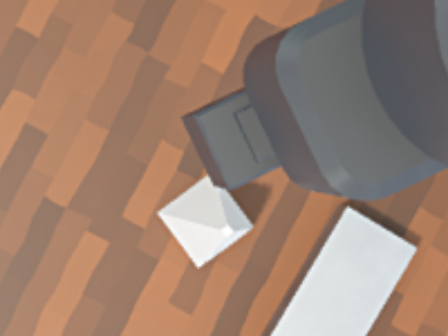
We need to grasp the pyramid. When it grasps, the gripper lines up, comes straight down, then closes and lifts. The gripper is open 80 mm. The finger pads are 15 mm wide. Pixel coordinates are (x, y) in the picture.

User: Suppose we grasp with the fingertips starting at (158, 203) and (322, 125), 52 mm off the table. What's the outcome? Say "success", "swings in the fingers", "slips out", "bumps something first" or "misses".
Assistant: misses
